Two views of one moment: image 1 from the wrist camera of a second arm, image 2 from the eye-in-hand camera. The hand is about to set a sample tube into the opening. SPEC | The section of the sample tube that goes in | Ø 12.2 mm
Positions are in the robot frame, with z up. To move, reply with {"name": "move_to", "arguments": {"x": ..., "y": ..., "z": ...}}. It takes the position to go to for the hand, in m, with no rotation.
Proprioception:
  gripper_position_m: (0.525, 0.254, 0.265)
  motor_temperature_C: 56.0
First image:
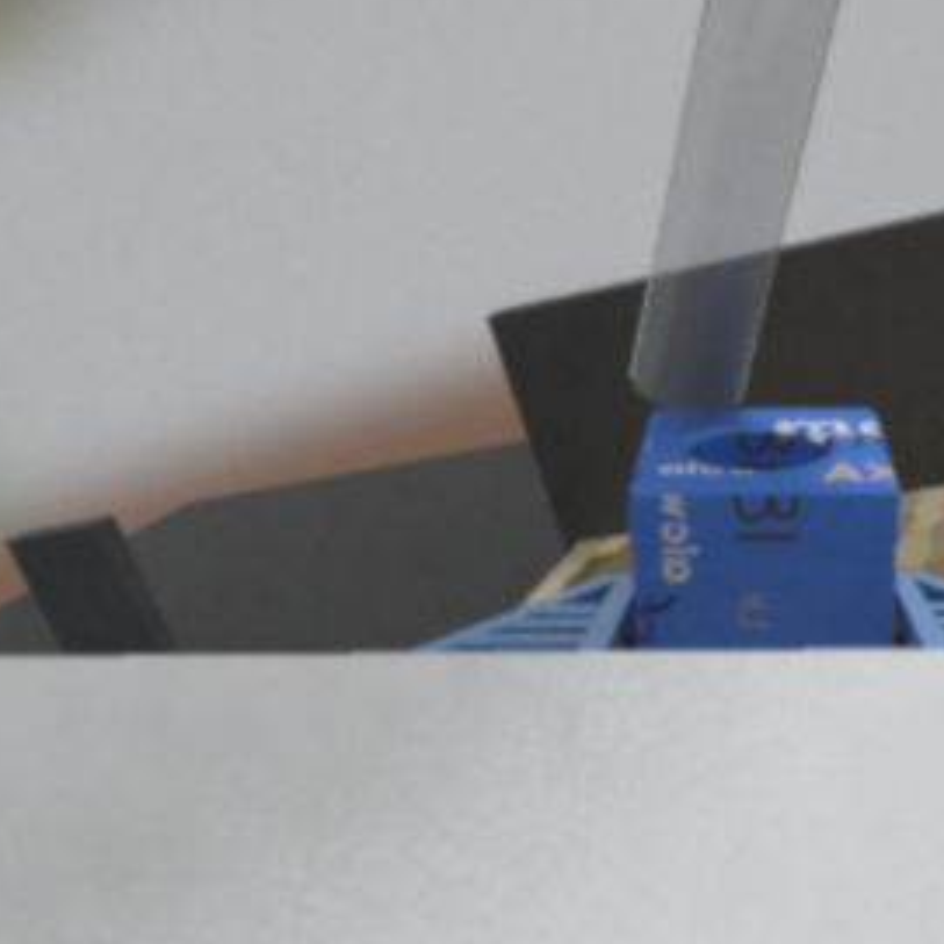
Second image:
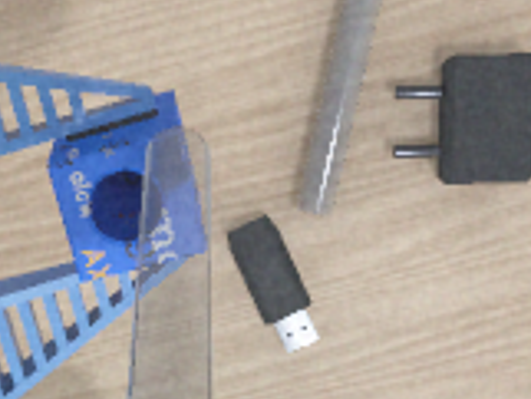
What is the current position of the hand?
(0.525, 0.254, 0.265)
